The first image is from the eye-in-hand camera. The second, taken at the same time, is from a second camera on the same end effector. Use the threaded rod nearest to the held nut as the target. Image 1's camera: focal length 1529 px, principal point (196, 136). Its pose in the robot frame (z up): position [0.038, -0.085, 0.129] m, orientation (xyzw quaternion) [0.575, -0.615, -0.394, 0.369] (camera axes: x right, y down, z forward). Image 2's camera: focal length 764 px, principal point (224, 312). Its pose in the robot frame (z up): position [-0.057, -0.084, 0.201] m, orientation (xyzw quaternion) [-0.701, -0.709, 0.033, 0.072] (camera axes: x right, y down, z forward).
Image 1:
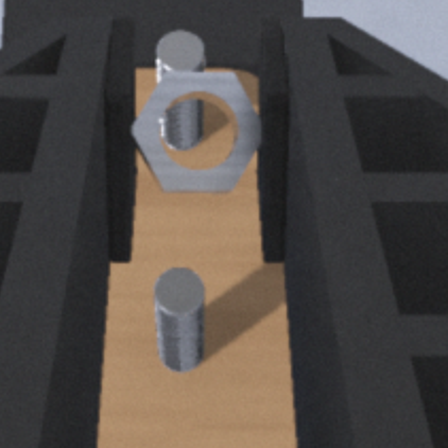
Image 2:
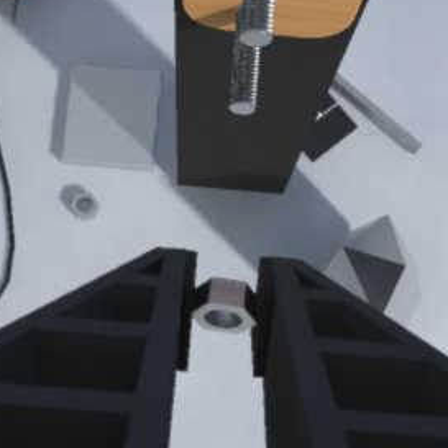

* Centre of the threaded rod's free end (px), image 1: (179, 290)
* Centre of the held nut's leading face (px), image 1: (195, 136)
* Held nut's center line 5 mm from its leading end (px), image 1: (199, 130)
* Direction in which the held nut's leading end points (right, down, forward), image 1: [-0.06, 0.09, 0.99]
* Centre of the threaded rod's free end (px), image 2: (255, 39)
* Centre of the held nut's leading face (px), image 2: (226, 292)
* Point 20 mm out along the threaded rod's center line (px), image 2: (247, 145)
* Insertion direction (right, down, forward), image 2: [0.07, -0.99, 0.15]
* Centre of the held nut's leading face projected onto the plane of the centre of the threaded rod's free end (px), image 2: (246, 31)
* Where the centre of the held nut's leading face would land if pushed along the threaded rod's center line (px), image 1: (195, 311)
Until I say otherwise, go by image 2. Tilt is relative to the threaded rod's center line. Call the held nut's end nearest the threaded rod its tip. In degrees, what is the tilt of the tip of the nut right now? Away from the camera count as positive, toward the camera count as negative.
+19°
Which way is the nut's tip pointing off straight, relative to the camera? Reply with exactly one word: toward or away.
away
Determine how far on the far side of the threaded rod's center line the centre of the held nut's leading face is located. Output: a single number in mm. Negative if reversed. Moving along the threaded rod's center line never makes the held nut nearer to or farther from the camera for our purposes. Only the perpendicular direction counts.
-2.5
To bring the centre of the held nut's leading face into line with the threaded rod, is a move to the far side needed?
Yes
